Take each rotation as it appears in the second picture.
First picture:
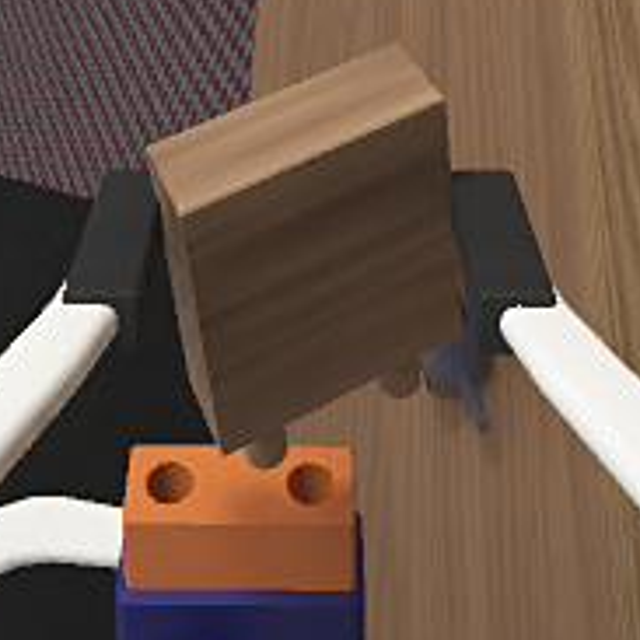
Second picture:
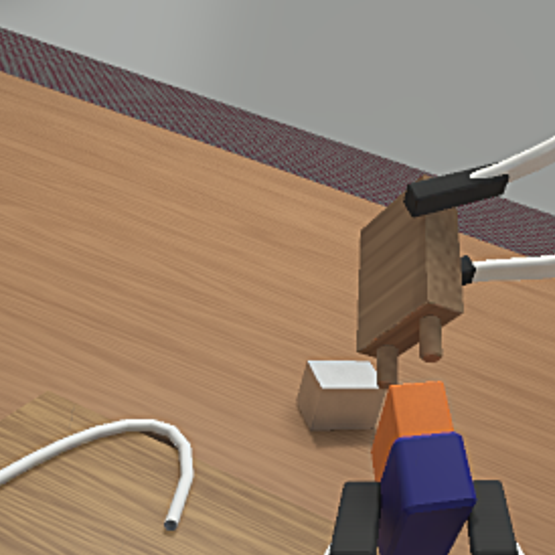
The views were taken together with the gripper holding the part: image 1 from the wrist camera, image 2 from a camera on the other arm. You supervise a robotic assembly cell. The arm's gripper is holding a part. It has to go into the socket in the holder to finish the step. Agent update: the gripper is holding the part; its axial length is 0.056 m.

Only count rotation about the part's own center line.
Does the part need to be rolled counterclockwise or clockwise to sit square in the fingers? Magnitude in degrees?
counterclockwise, 25.3 deg

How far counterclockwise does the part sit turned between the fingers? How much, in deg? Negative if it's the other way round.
-25.3
